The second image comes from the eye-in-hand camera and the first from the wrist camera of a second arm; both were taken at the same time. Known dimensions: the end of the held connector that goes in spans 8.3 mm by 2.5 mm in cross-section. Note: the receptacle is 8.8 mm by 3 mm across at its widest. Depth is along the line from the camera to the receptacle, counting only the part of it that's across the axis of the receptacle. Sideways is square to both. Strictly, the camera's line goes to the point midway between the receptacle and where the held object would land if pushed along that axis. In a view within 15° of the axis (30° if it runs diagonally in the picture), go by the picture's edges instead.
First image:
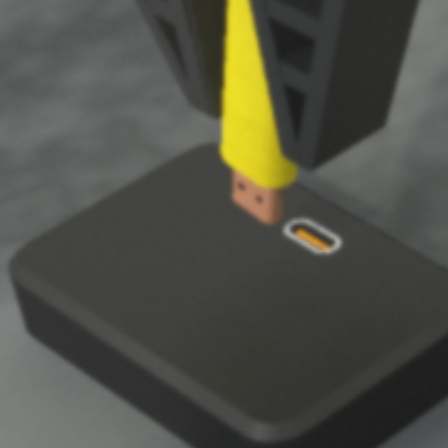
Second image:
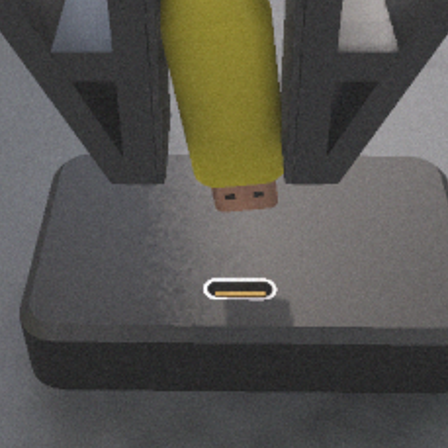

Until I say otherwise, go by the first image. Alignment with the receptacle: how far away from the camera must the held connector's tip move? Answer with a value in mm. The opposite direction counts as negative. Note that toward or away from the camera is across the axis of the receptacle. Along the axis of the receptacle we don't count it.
3.0
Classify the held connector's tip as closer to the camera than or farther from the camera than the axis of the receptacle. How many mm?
3.0 mm closer
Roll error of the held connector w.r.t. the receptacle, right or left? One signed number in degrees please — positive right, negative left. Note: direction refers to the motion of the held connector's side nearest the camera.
1
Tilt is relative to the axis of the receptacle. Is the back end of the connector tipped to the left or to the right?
right
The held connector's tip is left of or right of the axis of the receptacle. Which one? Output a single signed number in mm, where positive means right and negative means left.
-6.4
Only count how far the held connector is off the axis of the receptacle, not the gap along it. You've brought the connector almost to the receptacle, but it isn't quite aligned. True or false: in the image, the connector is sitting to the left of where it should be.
True
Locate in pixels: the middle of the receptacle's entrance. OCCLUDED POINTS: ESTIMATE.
(312, 236)
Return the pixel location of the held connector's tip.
(256, 209)
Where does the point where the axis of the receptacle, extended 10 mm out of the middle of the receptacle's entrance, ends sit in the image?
(300, 178)
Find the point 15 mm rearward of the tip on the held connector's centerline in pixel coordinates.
(261, 117)
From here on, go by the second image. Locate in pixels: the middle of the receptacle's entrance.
(240, 289)
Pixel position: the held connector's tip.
(246, 204)
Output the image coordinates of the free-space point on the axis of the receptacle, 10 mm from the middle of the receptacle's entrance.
(241, 234)
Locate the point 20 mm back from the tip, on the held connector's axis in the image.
(227, 94)
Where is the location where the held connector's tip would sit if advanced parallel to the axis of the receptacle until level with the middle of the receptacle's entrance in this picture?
(245, 251)
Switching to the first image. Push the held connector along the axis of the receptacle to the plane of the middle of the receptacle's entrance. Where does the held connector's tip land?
(267, 259)
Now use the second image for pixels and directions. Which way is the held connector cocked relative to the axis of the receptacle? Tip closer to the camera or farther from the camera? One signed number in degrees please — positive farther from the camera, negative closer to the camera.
10
